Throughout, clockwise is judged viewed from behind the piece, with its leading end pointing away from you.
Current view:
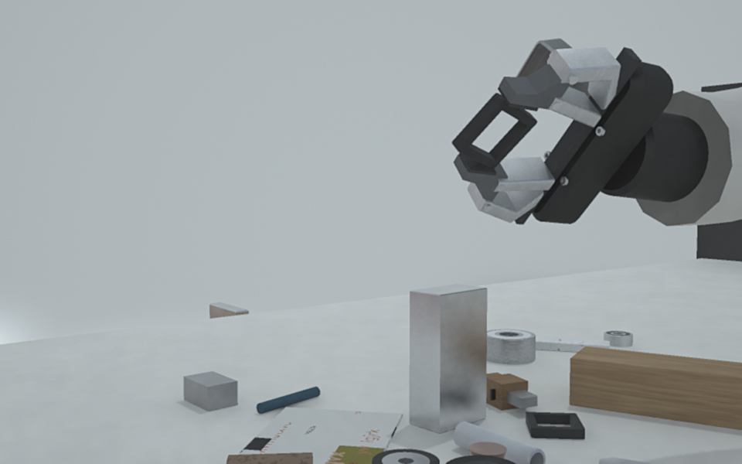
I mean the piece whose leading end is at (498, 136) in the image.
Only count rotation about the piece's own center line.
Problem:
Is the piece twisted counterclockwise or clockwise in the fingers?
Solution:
Counterclockwise
